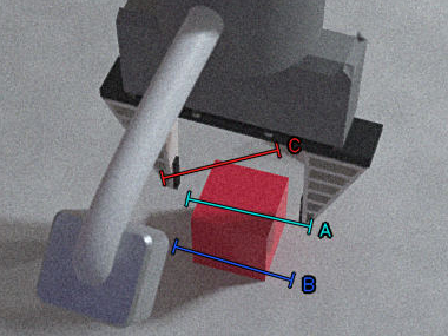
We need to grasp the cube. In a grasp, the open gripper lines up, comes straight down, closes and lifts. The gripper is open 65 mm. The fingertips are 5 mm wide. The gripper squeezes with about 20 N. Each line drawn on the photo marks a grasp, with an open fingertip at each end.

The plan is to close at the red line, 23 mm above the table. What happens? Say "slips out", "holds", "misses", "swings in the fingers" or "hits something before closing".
misses
